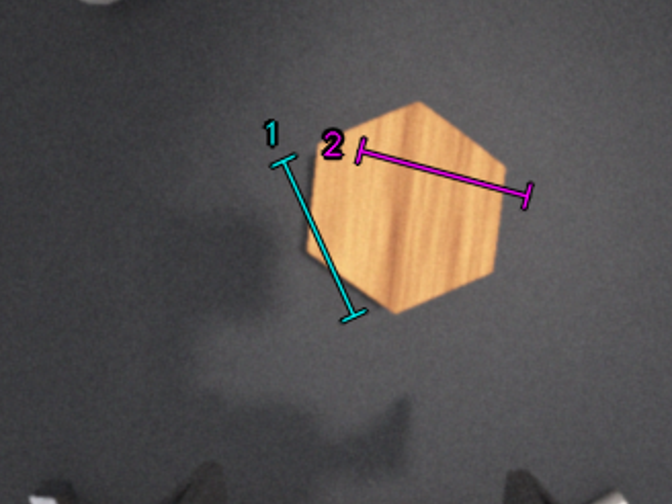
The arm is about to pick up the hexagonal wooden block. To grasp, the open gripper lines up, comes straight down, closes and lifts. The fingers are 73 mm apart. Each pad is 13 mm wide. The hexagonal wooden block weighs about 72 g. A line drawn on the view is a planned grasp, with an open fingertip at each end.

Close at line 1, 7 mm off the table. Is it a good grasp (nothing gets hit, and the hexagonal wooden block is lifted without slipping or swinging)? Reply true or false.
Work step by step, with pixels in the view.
Open fingertips: (283, 161) and (353, 315)
Way in: clear.
The fingers overlap it by 20 mm from their tips.
They meet a corner or a slope.
That's too steep for friction to hold.
Answer: false
